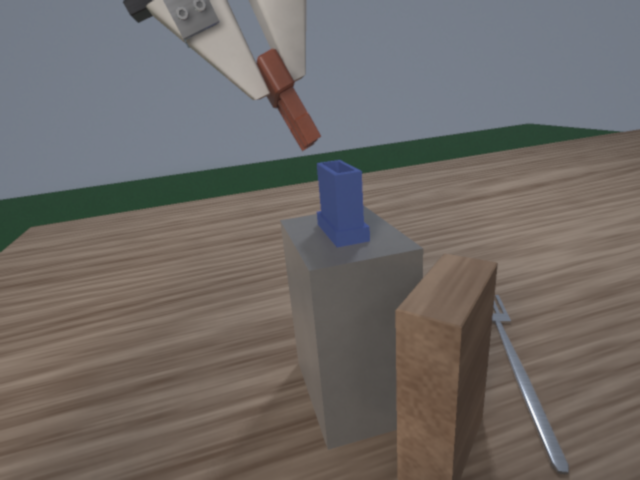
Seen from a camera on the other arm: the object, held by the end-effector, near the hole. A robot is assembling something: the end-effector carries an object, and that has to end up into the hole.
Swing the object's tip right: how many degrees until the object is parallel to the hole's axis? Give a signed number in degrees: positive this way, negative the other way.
-26
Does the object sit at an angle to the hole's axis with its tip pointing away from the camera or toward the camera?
Toward
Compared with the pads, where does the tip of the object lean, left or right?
Right
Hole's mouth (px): (337,166)
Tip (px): (311,144)
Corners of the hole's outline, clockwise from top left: (321,163), (337,160), (355,170), (337,173)
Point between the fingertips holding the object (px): (279,89)
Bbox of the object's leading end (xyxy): [302, 136, 321, 151]
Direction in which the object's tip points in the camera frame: [0.51, 0.85, 0.13]
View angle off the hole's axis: 78 degrees
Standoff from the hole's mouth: 10.9 mm
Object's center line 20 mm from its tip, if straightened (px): (307,102)
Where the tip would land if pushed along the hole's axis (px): (313,165)
